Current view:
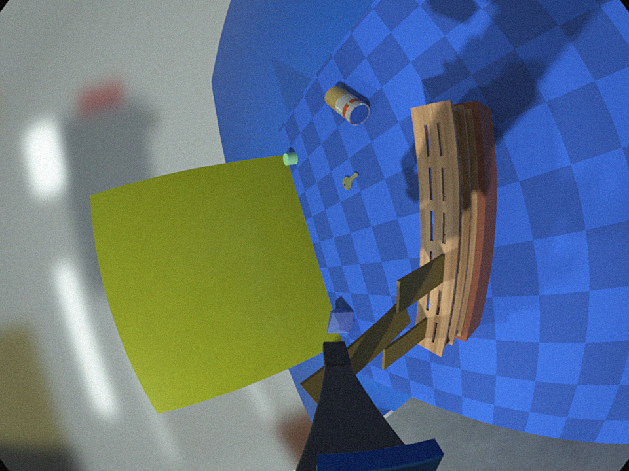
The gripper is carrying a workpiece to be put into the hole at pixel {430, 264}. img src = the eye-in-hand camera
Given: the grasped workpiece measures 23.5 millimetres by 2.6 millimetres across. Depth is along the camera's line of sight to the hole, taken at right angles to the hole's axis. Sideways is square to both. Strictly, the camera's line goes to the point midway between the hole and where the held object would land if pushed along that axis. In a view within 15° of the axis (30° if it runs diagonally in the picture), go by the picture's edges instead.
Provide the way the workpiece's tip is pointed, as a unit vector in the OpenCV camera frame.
[0.78, -0.48, 0.39]
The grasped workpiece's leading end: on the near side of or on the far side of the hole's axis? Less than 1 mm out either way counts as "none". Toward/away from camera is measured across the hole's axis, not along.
Far side
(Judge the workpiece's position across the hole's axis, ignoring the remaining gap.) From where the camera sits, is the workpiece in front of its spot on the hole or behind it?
behind
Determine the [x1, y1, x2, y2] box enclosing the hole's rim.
[428, 250, 433, 278]
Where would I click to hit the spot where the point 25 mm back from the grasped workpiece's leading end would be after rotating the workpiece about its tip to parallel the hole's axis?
x=383, y=325
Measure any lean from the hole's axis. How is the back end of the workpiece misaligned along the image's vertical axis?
Tilted down
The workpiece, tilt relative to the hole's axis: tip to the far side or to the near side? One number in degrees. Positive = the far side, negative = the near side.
-10
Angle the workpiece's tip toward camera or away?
away
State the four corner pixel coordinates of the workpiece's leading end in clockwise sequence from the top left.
x=401, y=298, x=403, y=299, x=411, y=321, x=408, y=321
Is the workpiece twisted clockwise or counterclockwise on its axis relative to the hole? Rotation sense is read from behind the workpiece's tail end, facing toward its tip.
Counterclockwise
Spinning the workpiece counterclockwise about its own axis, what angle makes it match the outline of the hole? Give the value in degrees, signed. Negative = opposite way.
-10
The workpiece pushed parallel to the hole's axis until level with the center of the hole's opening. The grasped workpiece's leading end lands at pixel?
x=431, y=292
